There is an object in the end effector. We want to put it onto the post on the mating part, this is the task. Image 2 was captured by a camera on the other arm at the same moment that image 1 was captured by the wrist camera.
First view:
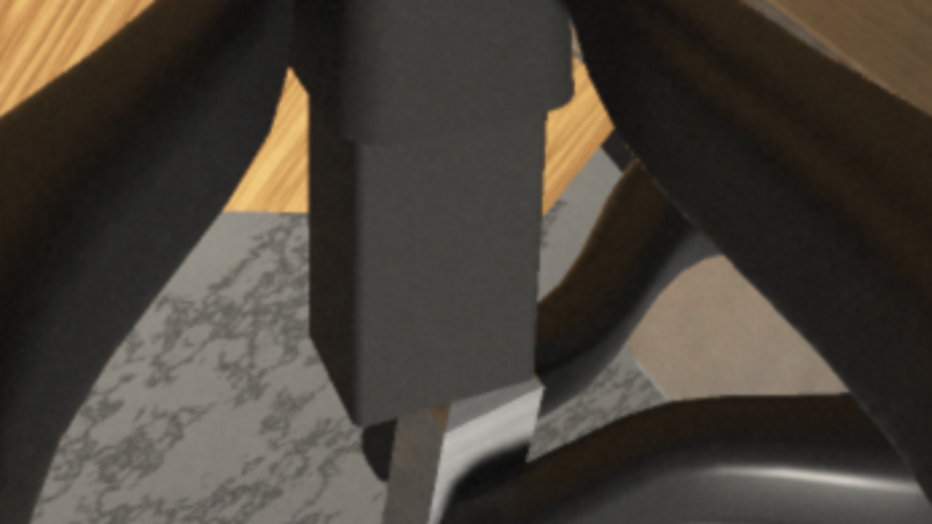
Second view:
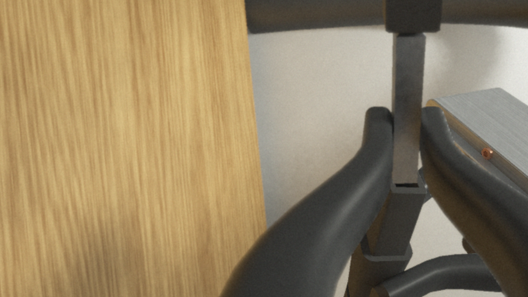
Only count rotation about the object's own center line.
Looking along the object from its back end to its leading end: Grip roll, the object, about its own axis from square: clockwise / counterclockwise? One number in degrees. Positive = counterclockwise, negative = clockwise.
21

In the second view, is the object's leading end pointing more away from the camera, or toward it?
toward

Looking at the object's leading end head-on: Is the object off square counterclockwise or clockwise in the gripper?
clockwise
